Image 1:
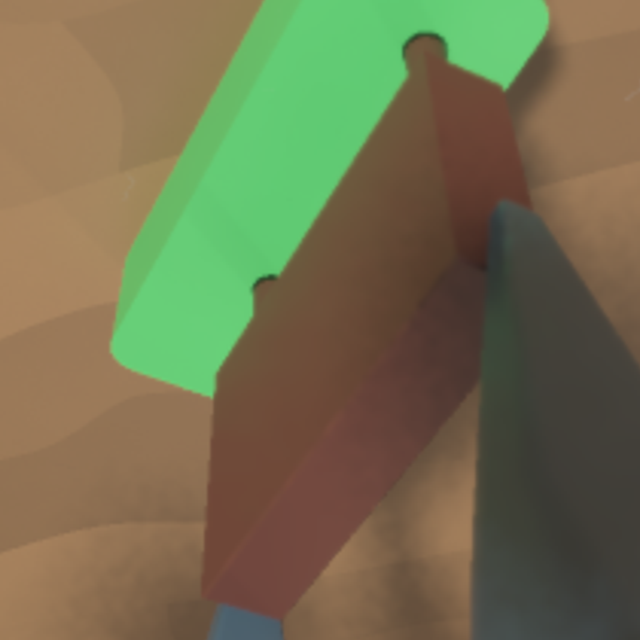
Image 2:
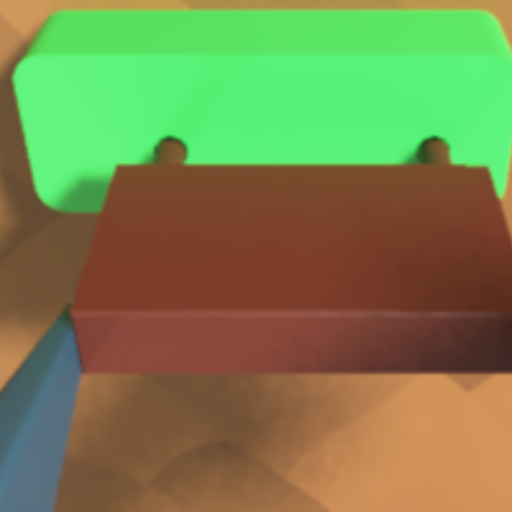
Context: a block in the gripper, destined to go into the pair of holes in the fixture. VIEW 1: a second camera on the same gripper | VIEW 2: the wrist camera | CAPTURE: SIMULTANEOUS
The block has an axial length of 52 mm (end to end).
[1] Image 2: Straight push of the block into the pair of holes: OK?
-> Yes. It's lined up and straight, so slide it straight in.
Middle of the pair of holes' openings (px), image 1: (343, 179)
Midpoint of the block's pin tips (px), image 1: (342, 180)
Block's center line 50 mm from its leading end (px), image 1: (356, 448)
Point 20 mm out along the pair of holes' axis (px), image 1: (346, 270)
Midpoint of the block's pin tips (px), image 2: (302, 152)
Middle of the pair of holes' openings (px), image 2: (302, 151)
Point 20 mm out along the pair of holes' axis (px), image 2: (302, 212)
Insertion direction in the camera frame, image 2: [0.00, -0.62, 0.78]
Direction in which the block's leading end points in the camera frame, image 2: [0.00, -0.63, 0.78]
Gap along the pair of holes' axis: 0.3 mm
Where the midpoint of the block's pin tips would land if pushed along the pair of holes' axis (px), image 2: (302, 151)
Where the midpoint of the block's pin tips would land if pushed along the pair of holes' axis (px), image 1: (342, 179)
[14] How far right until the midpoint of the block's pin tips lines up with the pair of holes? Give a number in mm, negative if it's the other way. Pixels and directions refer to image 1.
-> 0.0
